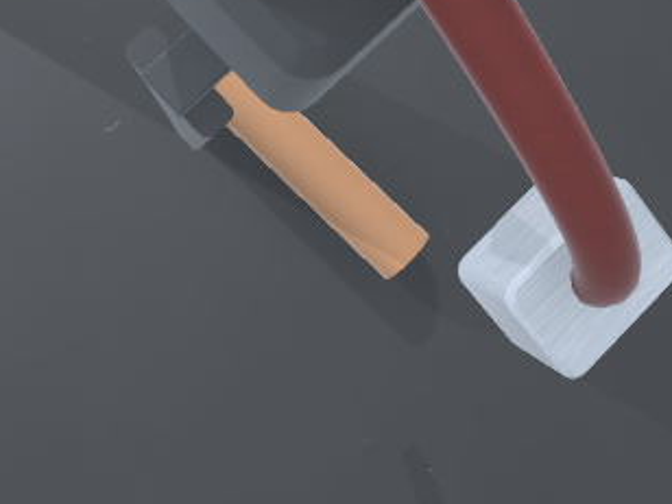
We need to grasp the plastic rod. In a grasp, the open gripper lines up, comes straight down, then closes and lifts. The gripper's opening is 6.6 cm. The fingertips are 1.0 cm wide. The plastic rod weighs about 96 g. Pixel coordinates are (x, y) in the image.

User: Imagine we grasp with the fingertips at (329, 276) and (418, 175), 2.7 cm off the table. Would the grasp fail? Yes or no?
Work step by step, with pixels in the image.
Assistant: Way in: clear.
The fingers overlap it by 0.4 cm from their tips.
They meet a corner or a slope.
That's too steep for friction to hold.
Answer: Yes
